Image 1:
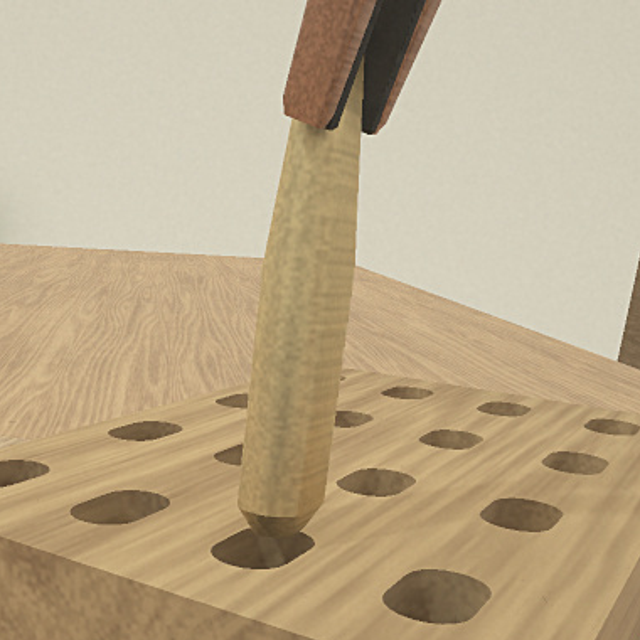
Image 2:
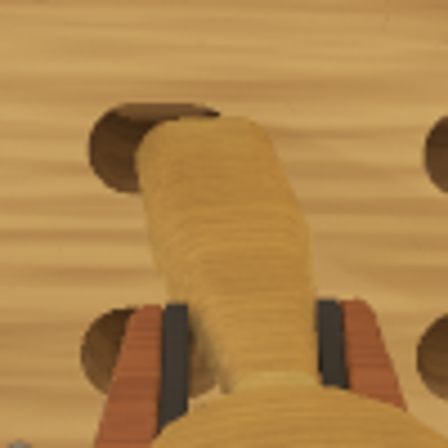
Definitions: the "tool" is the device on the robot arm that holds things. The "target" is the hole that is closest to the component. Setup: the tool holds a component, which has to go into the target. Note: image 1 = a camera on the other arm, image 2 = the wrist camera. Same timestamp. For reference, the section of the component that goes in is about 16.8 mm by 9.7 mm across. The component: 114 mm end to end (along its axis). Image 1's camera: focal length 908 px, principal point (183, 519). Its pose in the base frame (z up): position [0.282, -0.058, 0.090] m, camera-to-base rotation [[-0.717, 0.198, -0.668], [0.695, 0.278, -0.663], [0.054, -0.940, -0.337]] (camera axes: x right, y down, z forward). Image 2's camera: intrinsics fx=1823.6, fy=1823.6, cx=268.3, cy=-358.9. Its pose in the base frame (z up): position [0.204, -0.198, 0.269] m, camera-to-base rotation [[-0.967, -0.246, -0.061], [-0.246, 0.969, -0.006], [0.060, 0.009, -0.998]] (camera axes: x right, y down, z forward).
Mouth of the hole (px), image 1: (263, 546)
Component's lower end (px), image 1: (278, 528)
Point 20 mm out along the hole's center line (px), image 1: (276, 408)
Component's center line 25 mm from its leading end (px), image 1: (298, 357)
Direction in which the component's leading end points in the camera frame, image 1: [-0.08, 0.95, 0.29]
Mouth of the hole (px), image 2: (162, 149)
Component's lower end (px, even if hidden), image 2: (202, 148)
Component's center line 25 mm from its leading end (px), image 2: (221, 213)
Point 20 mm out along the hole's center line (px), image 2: (162, 199)
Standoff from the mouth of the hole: 1.2 mm
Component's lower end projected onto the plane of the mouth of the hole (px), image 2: (202, 146)
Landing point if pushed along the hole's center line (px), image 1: (277, 536)
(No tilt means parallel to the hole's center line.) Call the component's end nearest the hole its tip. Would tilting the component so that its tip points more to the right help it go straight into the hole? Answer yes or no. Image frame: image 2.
yes
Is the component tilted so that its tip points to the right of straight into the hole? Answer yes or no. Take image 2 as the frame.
no
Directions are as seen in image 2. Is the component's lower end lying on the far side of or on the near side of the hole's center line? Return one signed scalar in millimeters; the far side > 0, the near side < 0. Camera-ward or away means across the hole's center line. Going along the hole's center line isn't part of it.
-0.1
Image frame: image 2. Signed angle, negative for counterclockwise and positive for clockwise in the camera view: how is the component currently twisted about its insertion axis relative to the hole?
-3°
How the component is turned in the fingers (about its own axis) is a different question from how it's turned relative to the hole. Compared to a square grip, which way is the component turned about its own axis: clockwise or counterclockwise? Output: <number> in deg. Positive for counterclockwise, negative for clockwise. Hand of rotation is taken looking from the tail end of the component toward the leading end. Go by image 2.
0
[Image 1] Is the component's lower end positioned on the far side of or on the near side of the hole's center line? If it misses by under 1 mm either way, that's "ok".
Far side
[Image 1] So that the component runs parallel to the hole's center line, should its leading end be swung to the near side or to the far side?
Far side
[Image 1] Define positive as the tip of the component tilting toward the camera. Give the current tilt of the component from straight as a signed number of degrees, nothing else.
3
